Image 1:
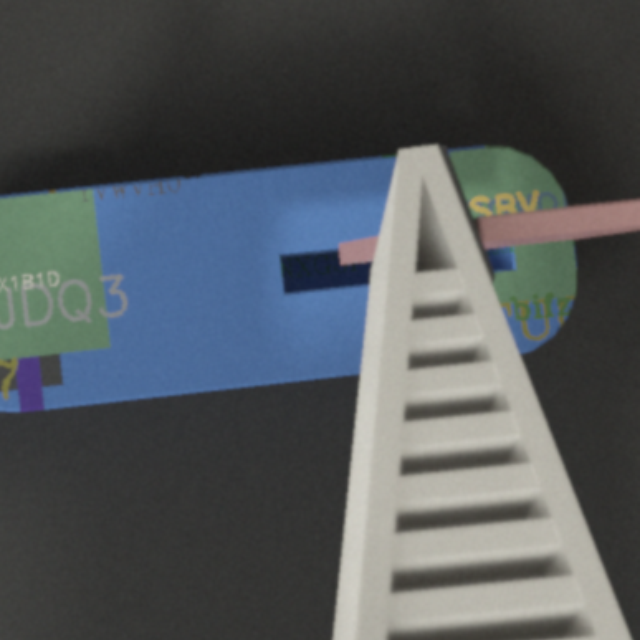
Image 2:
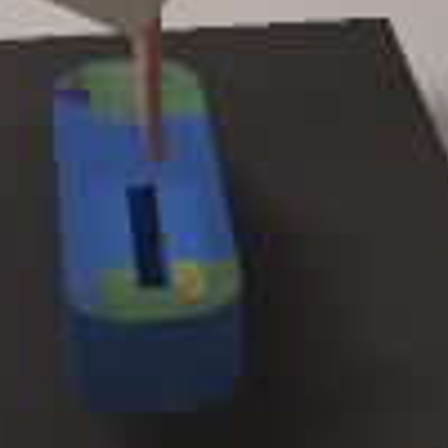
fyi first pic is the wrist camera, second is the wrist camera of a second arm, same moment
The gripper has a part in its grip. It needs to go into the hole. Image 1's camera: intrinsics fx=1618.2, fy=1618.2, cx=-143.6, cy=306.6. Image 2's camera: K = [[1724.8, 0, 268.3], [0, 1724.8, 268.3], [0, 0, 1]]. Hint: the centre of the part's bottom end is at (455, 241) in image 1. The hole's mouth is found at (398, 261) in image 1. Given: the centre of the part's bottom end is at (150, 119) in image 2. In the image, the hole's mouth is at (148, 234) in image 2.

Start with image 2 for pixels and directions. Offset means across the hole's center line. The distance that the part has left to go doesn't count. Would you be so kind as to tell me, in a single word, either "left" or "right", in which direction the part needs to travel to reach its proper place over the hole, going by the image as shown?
left
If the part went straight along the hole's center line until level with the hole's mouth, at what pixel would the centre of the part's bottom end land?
(155, 229)
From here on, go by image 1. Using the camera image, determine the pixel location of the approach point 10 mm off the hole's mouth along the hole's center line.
(435, 255)
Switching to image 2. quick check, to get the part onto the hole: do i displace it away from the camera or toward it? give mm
toward the camera, 1.2 mm
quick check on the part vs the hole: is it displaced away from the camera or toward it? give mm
away from the camera, 1.2 mm
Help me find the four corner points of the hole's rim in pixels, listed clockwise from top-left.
(126, 186), (156, 184), (171, 286), (139, 289)
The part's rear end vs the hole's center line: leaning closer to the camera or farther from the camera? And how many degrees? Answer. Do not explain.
0 deg
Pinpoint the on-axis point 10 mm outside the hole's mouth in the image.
(145, 173)
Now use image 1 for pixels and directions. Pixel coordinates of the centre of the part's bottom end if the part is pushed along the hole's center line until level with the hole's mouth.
(387, 252)
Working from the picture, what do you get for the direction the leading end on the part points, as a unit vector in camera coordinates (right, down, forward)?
[-0.06, 0.03, 1.00]
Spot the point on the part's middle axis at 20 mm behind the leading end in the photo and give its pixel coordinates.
(552, 225)
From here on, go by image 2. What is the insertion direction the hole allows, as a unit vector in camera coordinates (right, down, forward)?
[0.00, 0.82, 0.57]
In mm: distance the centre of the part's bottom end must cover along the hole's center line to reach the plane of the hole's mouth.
17.7 mm
